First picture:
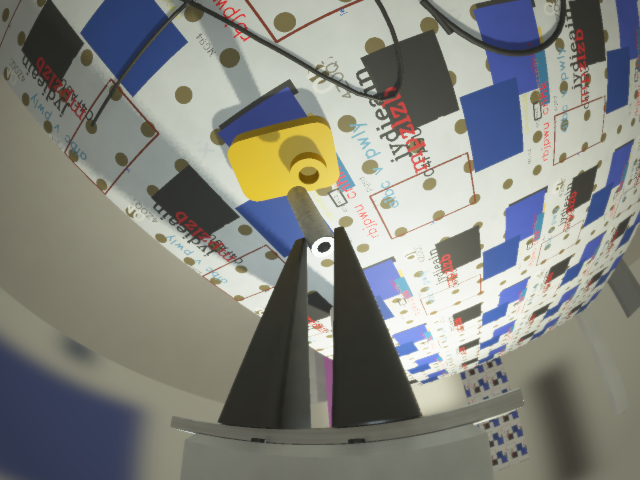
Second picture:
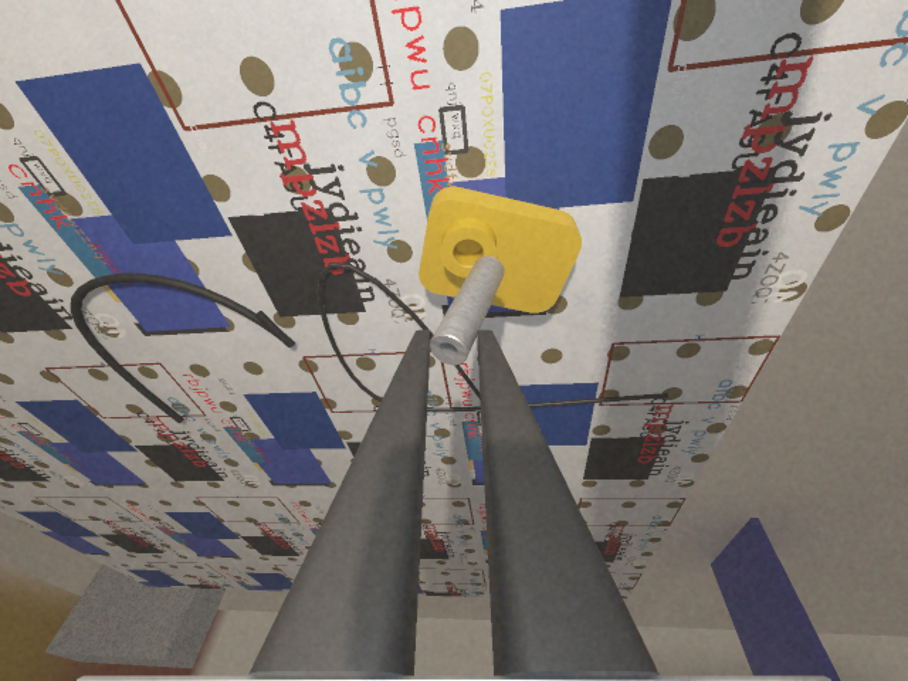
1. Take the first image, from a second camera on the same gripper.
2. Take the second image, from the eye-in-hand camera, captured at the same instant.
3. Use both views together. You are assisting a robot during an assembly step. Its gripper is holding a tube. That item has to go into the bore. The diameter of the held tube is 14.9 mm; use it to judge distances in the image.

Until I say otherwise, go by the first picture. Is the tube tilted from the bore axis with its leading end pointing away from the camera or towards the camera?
Away
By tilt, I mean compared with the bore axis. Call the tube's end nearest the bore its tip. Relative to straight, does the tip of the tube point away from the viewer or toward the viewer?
away
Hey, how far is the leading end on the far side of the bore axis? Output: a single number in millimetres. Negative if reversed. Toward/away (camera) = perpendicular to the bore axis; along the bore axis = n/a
+5.6
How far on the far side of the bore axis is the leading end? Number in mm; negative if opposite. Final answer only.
+5.6
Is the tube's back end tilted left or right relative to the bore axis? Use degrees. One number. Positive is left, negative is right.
-14
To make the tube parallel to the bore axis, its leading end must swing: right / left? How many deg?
Right, 14°
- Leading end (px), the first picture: [297, 195]
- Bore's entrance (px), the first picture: [308, 175]
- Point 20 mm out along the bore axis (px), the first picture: [309, 190]
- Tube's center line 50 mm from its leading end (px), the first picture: [319, 237]
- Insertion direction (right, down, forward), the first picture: [-0.07, -0.70, 0.71]
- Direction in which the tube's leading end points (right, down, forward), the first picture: [-0.31, -0.61, 0.73]
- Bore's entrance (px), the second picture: [468, 253]
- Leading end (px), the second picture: [488, 270]
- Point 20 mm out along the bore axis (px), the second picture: [466, 275]
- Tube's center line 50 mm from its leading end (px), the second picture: [455, 336]
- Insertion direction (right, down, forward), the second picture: [0.06, -0.67, 0.74]
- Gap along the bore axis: 17.5 mm
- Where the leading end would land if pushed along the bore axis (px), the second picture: [488, 251]
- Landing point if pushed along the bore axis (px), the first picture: [297, 182]
